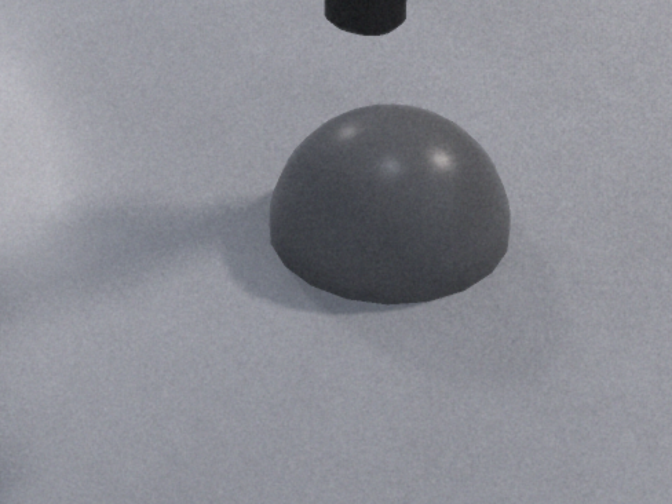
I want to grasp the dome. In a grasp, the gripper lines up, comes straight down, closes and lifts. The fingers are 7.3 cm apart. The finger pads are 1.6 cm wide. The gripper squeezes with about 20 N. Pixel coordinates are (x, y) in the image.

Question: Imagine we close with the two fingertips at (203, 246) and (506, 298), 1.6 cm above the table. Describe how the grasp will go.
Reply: The fingers miss it, and close on air.
